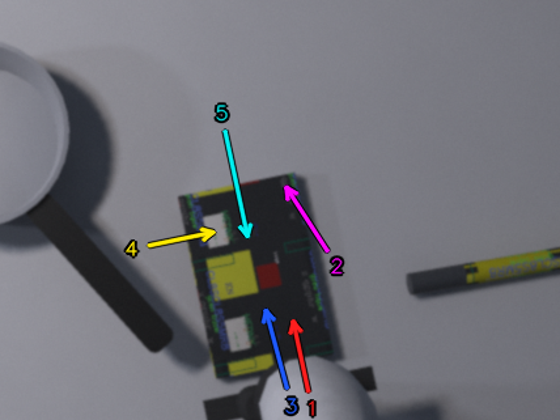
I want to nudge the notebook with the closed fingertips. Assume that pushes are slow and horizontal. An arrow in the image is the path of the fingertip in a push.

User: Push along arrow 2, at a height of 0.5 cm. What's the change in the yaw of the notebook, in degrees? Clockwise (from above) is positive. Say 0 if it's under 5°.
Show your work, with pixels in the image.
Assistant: The push goes from (327, 250) to (286, 187).
In the image, it goes mostly up.
The center of mass is at (255, 275).
The push's line passes right of the center of mass.
Pushing up, right of the center of mass, turns it counterclockwise.
Answer: -9
